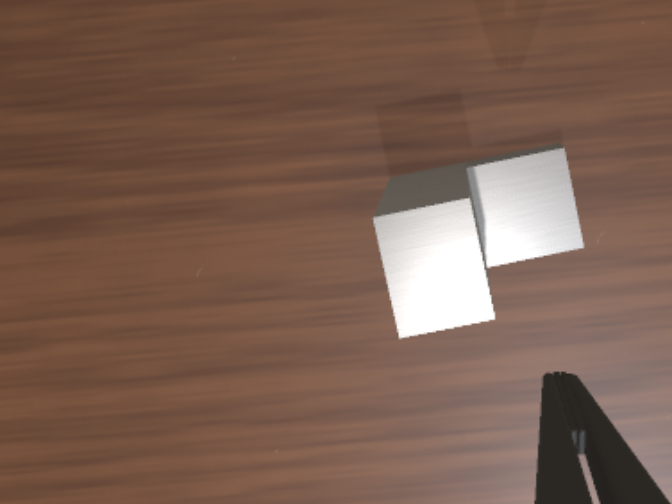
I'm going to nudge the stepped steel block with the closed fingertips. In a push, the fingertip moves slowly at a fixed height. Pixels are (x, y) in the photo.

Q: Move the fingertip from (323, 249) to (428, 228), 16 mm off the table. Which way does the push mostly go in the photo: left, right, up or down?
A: right

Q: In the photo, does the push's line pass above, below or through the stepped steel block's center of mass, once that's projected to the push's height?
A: Through it

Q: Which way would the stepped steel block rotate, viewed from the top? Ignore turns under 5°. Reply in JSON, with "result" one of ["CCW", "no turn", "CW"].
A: {"result": "no turn"}
